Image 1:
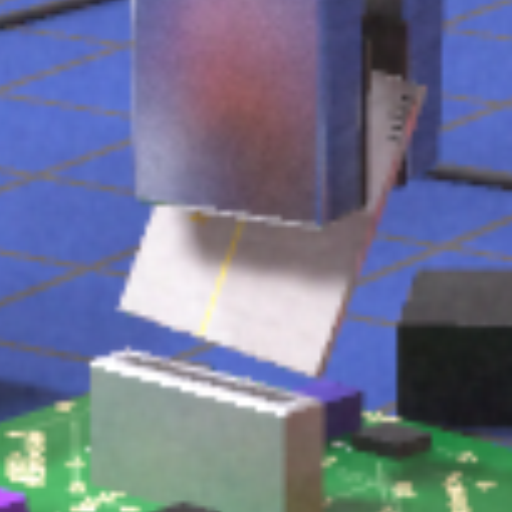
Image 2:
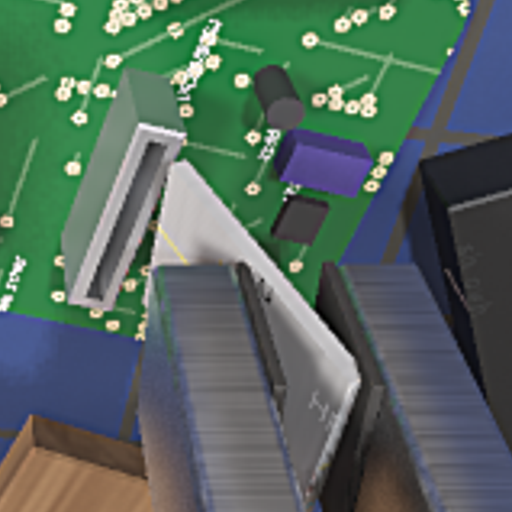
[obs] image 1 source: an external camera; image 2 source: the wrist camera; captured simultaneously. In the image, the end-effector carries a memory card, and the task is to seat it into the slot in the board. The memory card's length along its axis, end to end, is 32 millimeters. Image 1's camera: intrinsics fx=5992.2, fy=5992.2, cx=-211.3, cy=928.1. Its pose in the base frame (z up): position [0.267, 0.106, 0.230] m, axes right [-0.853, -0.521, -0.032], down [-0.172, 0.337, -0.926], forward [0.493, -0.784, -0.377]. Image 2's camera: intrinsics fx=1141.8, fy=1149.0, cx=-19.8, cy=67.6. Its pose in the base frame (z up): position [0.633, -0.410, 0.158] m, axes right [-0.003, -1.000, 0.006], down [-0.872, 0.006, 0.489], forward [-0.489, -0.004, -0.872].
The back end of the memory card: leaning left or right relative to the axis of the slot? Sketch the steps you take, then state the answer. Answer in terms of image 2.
Leading end at [162, 233]
30 mm back along its center line: [318, 437]
If it were straight, that would be at [207, 425]
The difference has a component of 110.5 px right
At about 10.21 px/mm, that's 110.5 / 10.21 = 10.8 mm
Its back end leans asin(10.8 / 30) = 21° that way, so its leading end points left
Answer: right
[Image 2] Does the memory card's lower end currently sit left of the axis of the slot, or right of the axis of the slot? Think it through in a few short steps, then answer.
Leading end at [162, 233], slot at [124, 224]
Gap along the axis ≈ 2.5 mm
Pushed straight in, it lands at [159, 220]
Its miss has a component of 34.5 px right
Scale that way ≈ 8.25 px/mm
Offset = 34.5 / 8.25 = 4.2 mm
Answer: right
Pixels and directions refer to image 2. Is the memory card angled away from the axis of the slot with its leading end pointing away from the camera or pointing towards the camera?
towards
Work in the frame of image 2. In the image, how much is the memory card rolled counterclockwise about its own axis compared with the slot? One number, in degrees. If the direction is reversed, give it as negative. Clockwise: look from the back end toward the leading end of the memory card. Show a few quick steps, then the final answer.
Across its leading end, its midline runs from [155, 236] to [169, 231]
Matched to the slot, that would run from [155, 234] to [169, 232]
So it's rolled about 15° counterclockwise
Answer: 15
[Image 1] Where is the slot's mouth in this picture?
[204, 379]
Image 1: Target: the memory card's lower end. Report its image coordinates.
[219, 344]
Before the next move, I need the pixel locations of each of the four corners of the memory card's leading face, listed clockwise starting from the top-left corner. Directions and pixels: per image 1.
[118, 309], [314, 377], [321, 380], [126, 312]
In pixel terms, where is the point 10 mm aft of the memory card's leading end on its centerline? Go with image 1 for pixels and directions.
[251, 254]
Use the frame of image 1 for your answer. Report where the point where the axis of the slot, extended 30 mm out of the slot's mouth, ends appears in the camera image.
[203, 98]
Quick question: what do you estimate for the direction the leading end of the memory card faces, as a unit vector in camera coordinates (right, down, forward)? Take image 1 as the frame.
[-0.33, 0.94, 0.10]
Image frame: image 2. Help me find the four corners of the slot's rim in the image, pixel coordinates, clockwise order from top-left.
[148, 140], [168, 144], [103, 301], [84, 297]
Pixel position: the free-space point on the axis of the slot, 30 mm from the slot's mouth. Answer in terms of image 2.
[160, 409]
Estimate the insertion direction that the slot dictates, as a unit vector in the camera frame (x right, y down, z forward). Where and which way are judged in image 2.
[-0.01, -0.49, 0.87]
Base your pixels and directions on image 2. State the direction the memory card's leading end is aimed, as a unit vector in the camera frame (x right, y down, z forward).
[-0.42, -0.59, 0.69]
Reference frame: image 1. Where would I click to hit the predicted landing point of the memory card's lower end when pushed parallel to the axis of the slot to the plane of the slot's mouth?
[219, 367]
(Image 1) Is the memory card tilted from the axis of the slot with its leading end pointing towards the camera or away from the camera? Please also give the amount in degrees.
towards, 18°
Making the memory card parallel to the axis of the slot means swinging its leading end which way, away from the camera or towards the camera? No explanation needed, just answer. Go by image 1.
away
